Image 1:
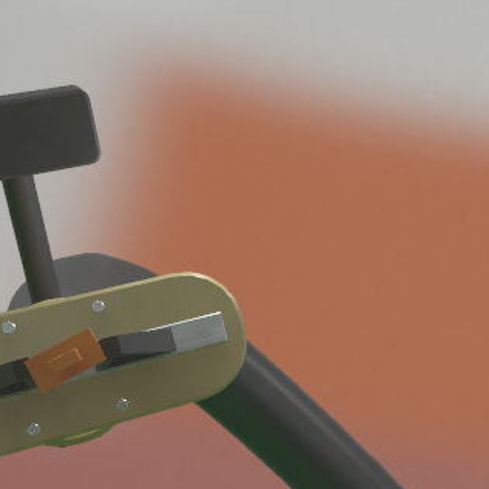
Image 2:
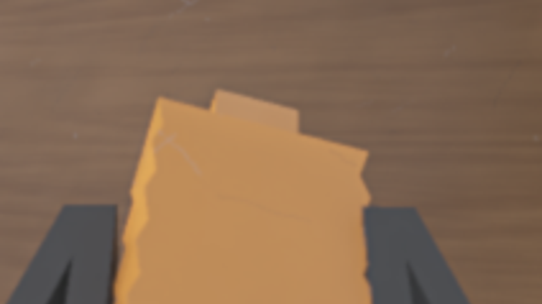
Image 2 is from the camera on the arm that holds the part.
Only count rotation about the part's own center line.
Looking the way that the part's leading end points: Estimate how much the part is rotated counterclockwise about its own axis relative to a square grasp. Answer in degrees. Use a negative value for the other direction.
-15
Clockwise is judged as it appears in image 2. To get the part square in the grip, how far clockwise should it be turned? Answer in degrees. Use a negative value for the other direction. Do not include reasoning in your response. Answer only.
-15
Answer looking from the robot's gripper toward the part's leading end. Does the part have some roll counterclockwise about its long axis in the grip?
No
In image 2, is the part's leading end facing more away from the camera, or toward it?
Away
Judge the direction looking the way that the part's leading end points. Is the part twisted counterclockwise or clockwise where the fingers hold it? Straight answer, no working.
Clockwise
